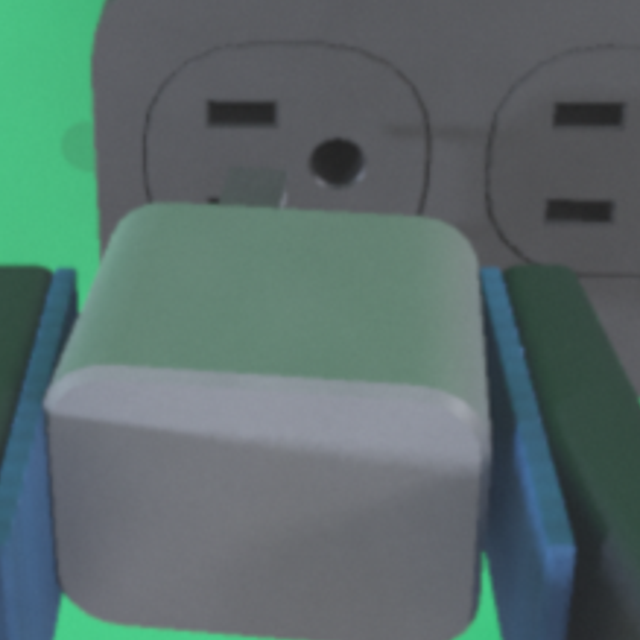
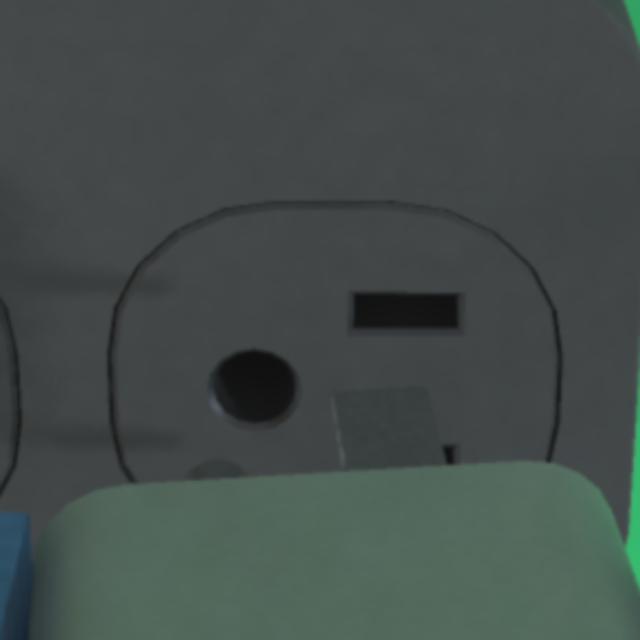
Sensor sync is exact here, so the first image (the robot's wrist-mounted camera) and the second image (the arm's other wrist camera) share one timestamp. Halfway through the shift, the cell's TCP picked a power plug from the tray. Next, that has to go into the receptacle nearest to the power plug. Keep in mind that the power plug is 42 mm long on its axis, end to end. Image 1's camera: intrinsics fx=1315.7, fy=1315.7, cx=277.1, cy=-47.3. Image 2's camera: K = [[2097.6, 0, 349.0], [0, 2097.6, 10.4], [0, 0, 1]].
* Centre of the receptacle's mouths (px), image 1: (286, 163)
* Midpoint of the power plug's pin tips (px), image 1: (307, 227)
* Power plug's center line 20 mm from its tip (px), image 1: (289, 342)
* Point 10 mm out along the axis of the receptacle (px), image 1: (287, 210)
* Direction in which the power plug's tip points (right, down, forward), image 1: [0.10, -0.33, 0.94]
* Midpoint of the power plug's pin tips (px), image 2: (302, 480)
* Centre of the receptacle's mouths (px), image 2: (334, 390)
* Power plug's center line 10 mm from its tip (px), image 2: (315, 572)
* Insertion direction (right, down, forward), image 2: [0.00, -0.36, 0.93]
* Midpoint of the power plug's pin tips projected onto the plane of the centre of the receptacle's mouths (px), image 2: (306, 383)
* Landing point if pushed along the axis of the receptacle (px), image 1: (304, 168)
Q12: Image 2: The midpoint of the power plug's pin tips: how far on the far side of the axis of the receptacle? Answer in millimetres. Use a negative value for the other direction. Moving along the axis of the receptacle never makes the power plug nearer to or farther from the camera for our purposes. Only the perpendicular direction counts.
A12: -1
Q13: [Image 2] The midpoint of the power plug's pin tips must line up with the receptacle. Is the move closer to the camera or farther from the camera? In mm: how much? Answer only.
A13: 1 mm farther
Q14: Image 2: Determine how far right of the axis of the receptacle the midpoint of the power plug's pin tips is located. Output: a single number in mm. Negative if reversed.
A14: -2
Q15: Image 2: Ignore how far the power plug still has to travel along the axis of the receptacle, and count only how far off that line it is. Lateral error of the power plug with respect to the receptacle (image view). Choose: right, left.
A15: Left
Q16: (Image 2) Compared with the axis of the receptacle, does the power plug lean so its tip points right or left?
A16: Left
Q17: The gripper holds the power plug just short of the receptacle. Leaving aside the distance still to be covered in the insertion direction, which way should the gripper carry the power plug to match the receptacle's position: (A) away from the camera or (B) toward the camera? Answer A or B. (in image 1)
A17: B
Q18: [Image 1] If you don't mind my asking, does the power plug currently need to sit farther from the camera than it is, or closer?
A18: closer
